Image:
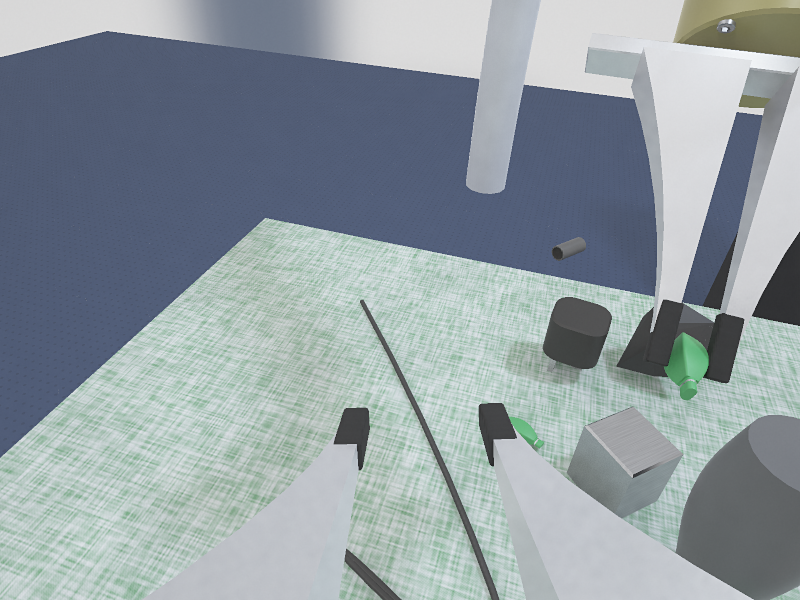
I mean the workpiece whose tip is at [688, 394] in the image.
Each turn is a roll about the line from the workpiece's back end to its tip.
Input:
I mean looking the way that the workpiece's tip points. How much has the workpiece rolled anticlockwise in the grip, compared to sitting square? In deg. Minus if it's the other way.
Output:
18.4
